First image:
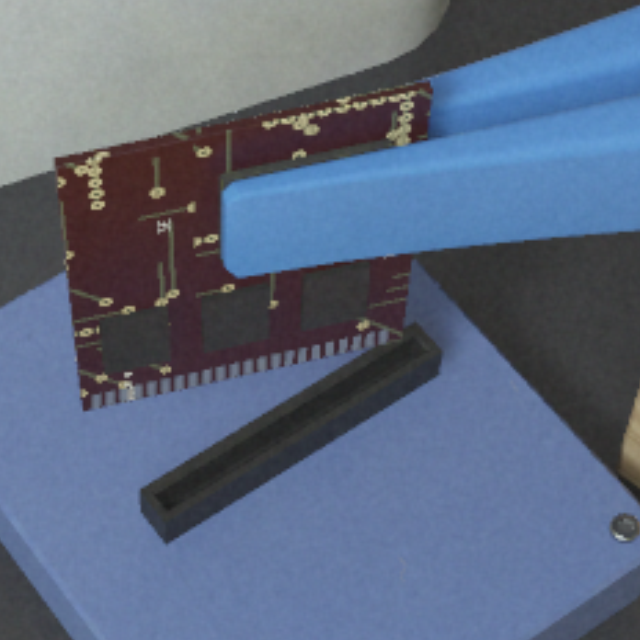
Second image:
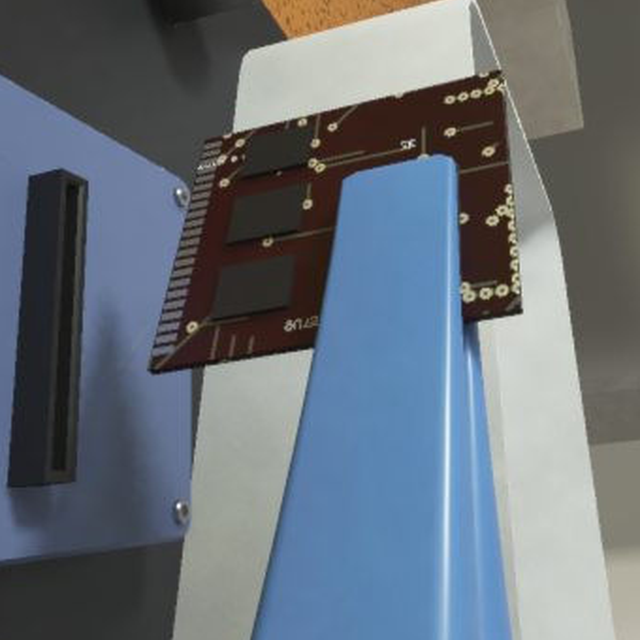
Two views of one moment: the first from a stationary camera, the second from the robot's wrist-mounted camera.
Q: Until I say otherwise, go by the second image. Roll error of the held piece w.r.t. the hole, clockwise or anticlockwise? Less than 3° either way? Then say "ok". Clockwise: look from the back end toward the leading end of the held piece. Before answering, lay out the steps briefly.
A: Across its leading end, its midline runs from [149, 370] to [206, 144]
Matched to the hole, that would run from [180, 385] to [180, 120]
So it's rolled about 20° clockwise
=> Clockwise
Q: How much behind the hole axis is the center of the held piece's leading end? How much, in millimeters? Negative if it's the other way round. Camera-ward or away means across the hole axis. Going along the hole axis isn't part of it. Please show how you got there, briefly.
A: The second image: leading end at [180, 245], hole at [68, 318]
The first image: leading end at [242, 371], hole at [293, 419]
Let g be the gap along the axis, d the offset away from the second image's camera, and s the offset downward in the second image
s ≈ -8.3 mm
In the second image it looks 18.4 mm out along the axis: 0.78 g + 0.63 d + 0.02 s = 18.4
In the first image it looks -7.6 mm across the axis (right is positive): -0.85 d + 0.53 s = -7.6
Solving: g = 20.8 mm, d = 3.8 mm
=> 3.8
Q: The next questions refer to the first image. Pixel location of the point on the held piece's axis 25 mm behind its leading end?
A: [243, 271]
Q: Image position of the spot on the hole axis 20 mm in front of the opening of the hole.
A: [297, 347]
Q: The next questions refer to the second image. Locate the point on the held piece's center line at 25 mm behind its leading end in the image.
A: [319, 216]
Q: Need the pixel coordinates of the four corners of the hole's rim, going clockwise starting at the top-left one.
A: [68, 181], [81, 186], [68, 469], [53, 470]
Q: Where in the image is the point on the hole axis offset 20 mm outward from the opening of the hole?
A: [173, 298]
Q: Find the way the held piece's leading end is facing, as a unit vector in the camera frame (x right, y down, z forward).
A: [-0.95, 0.19, 0.23]
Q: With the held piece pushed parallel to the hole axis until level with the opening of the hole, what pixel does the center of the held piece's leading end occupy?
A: [74, 267]
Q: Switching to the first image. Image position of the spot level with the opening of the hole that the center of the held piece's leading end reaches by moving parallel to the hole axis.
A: [242, 445]
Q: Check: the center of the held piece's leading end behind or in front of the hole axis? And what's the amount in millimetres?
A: 4.9 mm in front
